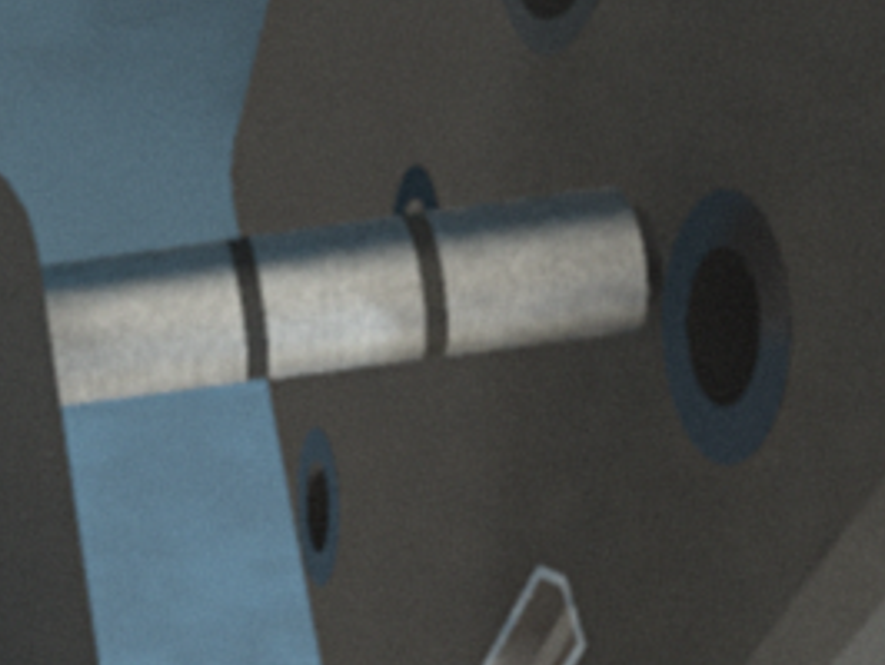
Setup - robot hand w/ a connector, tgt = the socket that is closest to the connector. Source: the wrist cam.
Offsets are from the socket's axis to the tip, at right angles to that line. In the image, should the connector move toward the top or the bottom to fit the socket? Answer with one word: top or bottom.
bottom
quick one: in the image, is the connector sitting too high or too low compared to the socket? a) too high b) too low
a
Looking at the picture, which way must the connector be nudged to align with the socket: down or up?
Down
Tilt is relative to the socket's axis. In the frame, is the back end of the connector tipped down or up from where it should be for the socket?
down
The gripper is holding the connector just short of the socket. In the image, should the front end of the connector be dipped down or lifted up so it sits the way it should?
down
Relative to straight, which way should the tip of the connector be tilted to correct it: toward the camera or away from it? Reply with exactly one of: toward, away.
away
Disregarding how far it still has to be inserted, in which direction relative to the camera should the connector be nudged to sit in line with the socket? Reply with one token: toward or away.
toward
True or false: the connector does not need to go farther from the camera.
True
